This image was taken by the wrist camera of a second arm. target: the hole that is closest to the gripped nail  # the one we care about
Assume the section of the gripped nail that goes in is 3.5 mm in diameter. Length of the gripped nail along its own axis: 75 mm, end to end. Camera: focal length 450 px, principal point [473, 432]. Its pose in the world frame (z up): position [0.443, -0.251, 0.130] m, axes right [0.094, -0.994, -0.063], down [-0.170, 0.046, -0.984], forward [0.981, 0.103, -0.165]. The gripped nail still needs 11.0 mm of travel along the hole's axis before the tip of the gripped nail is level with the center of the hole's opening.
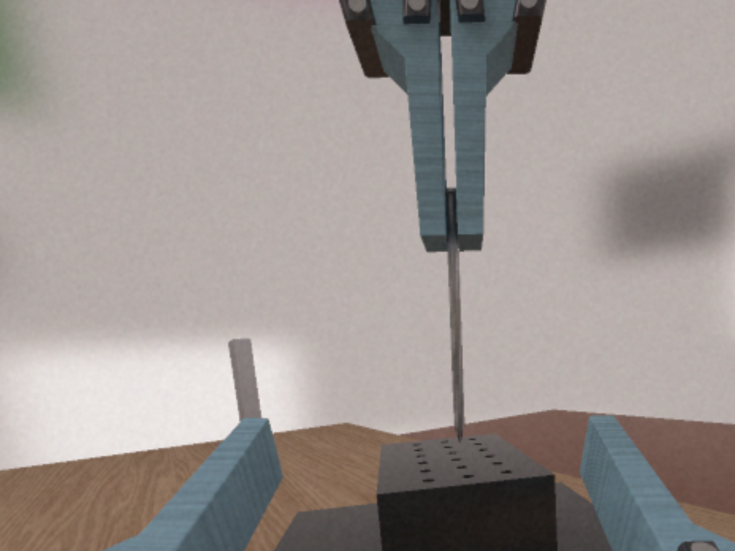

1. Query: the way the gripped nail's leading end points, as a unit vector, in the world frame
[-0.01, 0.03, -1.00]
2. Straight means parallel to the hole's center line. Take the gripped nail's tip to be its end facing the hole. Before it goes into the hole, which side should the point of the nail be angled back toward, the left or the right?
It should be angled back toward the right.
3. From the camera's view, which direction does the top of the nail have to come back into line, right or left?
Left
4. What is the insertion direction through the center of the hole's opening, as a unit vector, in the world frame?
[0.00, 0.00, -1.00]
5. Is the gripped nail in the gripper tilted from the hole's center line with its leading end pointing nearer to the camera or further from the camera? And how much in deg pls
0 degrees
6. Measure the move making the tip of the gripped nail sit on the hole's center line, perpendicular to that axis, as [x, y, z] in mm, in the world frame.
[-1.0, -2.0, 0.0]
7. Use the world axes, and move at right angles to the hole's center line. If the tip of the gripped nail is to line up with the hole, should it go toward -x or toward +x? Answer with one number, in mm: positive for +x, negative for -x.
-1
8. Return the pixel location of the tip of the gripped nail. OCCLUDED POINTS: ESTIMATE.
[459, 442]
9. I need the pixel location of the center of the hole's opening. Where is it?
[468, 476]
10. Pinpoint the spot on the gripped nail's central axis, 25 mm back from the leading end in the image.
[457, 363]
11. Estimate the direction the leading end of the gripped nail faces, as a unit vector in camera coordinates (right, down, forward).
[0.03, 0.99, 0.16]
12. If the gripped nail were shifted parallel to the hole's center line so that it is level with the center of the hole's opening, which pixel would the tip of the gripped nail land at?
[462, 475]
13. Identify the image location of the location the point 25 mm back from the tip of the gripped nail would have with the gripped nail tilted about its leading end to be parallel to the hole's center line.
[454, 363]
